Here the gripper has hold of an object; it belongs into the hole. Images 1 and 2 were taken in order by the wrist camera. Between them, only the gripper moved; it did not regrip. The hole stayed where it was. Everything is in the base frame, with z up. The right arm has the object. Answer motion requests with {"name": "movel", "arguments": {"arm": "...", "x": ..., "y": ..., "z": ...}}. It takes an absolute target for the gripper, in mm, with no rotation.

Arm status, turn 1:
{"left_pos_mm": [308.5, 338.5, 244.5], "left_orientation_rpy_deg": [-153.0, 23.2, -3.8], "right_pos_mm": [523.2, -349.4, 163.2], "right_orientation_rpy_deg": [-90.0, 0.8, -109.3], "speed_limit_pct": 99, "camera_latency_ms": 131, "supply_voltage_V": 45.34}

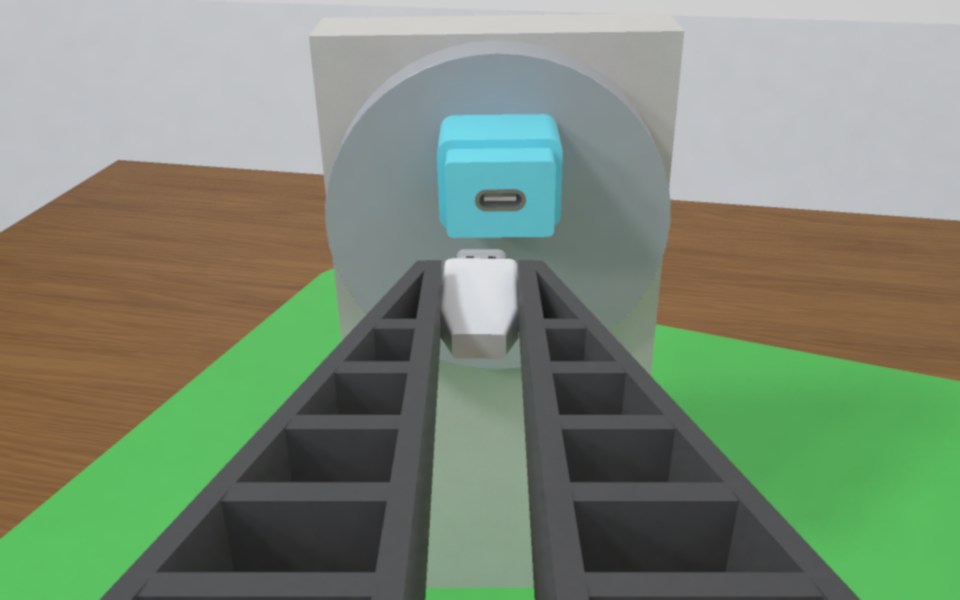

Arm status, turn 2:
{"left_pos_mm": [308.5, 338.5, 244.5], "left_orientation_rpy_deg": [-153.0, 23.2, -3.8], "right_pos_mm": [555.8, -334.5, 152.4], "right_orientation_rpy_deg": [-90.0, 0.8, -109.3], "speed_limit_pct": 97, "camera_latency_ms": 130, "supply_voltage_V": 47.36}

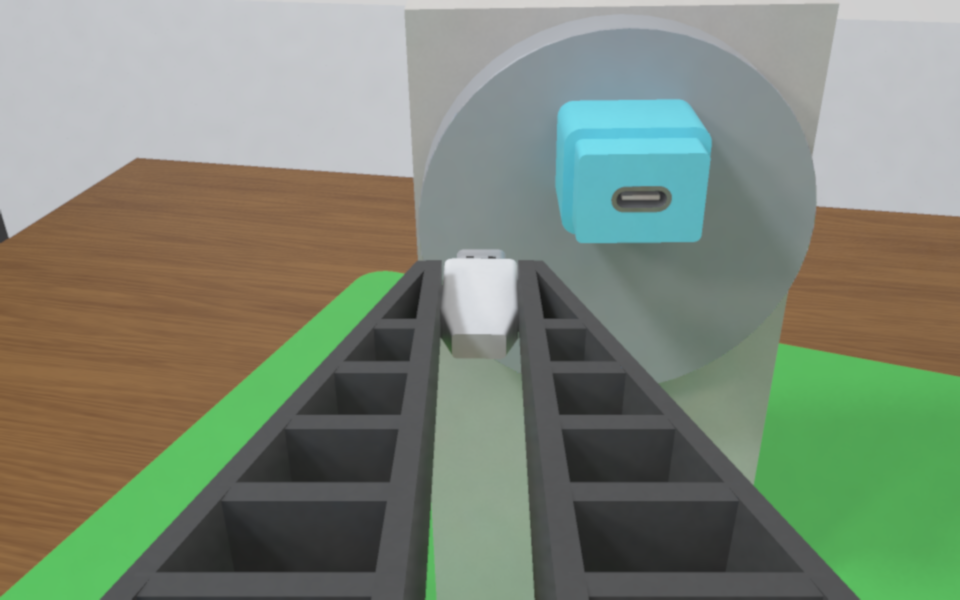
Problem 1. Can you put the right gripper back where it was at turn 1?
{"name": "movel", "arguments": {"arm": "right", "x": 523.2, "y": -349.4, "z": 163.2}}

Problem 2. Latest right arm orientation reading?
[-90.0, 0.8, -109.3]

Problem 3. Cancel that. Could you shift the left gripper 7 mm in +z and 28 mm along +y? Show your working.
Now at [308.5, 338.5, 244.5]
Move by [0.0, 28.0, 7.0]
x: 308.5 + 0.0 = 308.5
y: 338.5 + 28.0 = 366.5
z: 244.5 + 7.0 = 251.5
Answer: {"name": "movel", "arguments": {"arm": "left", "x": 308.5, "y": 366.5, "z": 251.5}}
